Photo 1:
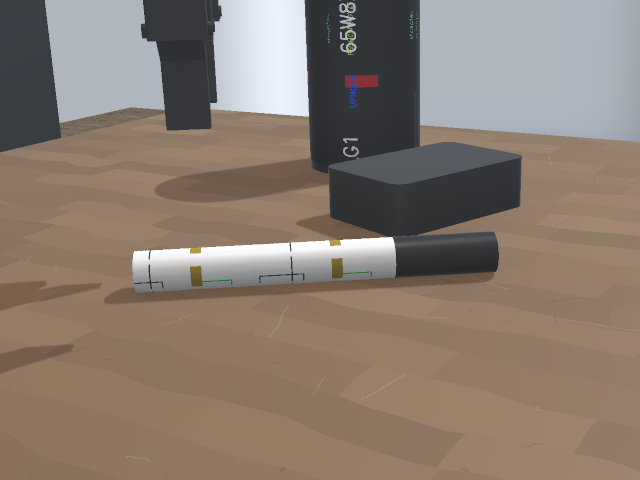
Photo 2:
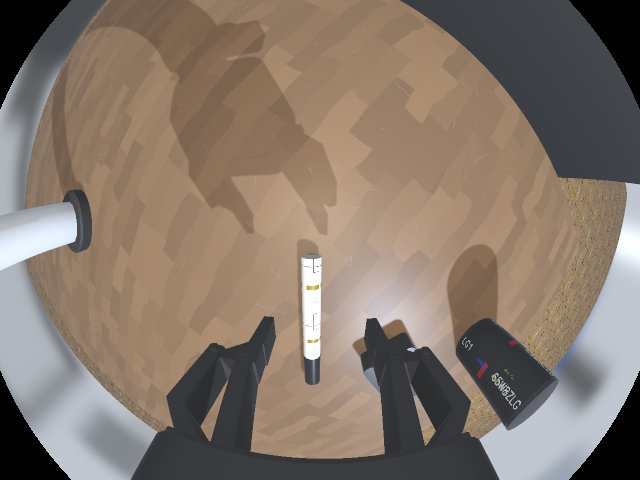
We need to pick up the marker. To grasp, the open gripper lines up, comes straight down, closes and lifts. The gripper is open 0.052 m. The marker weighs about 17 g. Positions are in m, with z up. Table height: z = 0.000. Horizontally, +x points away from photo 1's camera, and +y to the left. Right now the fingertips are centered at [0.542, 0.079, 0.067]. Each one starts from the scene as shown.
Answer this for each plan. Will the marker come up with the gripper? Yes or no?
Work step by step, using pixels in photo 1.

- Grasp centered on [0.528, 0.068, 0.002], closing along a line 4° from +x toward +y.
Open fingertips: [231, 265] and [228, 312]
Their height above the table: 0.002 m
Way in: clear.
The fingers overlap it by 0.014 m from their tips.
Width at the pads: 0.016 m
Once gripped, the pads press on it head-on.
Weight: about 17 g
Center of mass: [317, 261], 0.034 m horizontally from the middle of where it's gripped
The pads can hold that.
Answer: Yes

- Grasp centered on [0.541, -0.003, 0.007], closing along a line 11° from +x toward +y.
Open fingertips: [394, 240] and [433, 281]
Their height above the table: 0.007 m
Way in: clear.
The fingers overlap it by 0.009 m from their tips.
Width at the pads: 0.017 m
Once gripped, the pads press on it head-on.
Weight: about 17 g
Center of mass: [317, 261], 0.036 m horizontally from the middle of where it's gripped
The pads can hold that.
Answer: Yes
